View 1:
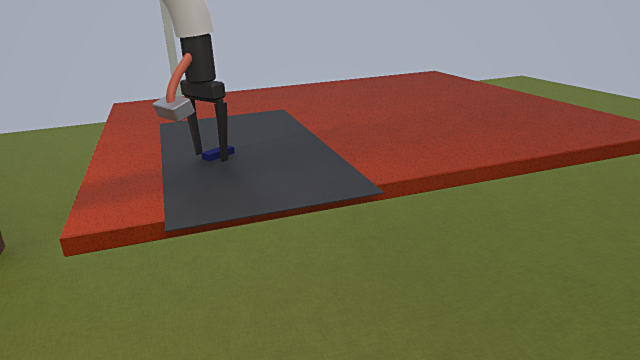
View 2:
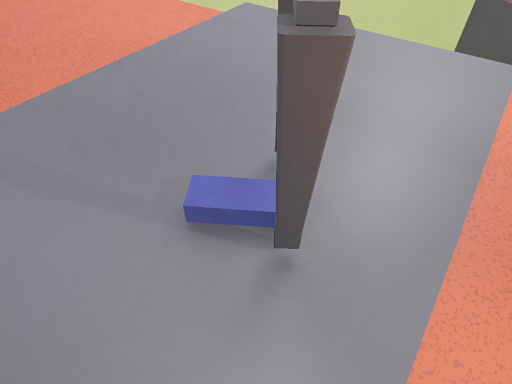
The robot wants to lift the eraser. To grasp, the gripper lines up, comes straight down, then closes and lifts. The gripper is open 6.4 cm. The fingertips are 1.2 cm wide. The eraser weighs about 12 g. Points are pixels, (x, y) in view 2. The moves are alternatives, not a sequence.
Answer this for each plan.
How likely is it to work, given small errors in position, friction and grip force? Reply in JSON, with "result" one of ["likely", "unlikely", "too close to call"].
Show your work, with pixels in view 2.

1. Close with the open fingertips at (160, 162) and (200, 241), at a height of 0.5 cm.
Way in: clear.
The fingers overlap it by 0.7 cm from their tips.
They meet a corner or a slope.
That's too steep for friction to hold.
Answer: {"result": "unlikely"}

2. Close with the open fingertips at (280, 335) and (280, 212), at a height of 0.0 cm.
Way in: a finger hits the eraser at (269, 196).
Answer: {"result": "unlikely"}

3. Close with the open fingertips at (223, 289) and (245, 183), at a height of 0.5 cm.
Way in: clear.
The fingers overlap it by 0.7 cm from their tips.
Width at the pads: 2.1 cm
Once gripped, the pads press on it head-on.
Weight: about 12 g
Center of mass: (242, 201), 0.1 cm horizontally from the middle of where it's gripped
The pads can hold that.
Answer: {"result": "likely"}

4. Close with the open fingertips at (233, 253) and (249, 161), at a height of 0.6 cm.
Way in: clear.
The fingers overlap it by 0.6 cm from their tips.
Width at the pads: 2.1 cm
Once gripped, the pads press on it head-on.
Weight: about 12 g
Center of mass: (242, 201), 0.0 cm horizontally from the middle of where it's gripped
The pads can hold that.
Answer: {"result": "likely"}

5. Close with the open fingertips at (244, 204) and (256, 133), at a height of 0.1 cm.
Way in: a finger hits the eraser at (255, 191).
Answer: {"result": "unlikely"}
